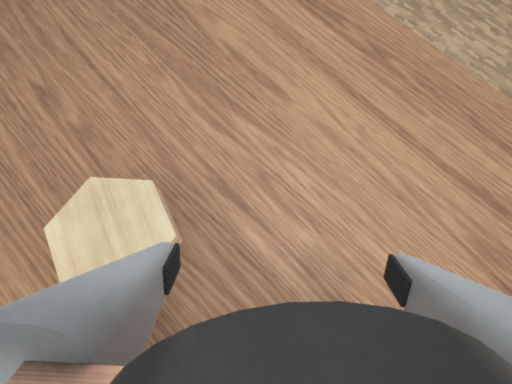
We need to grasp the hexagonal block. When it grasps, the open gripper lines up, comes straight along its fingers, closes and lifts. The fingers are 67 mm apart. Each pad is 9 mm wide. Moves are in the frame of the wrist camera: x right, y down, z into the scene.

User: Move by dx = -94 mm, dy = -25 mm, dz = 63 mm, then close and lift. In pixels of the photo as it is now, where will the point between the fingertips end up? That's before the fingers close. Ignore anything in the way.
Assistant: [96, 186]

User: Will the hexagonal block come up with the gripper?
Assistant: No.

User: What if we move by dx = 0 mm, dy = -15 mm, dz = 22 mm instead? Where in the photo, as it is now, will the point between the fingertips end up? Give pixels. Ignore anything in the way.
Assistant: [278, 210]

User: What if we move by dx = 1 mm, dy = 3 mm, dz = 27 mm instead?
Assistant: [278, 253]

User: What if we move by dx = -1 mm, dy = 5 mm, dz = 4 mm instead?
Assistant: [279, 271]

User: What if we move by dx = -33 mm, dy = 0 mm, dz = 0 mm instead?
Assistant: [183, 260]
